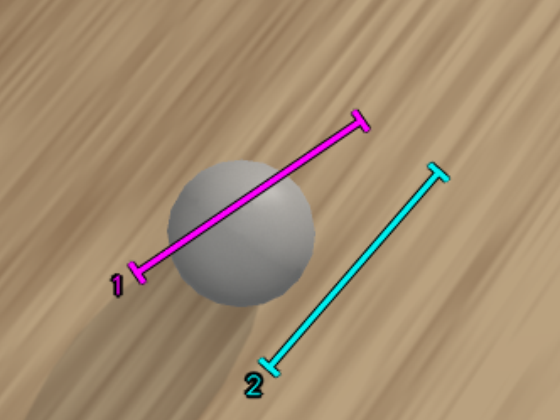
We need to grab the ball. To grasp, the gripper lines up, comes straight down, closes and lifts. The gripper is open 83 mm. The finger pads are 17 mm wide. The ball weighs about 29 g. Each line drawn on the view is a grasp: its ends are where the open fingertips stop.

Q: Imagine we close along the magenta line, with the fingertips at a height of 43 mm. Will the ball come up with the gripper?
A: No.
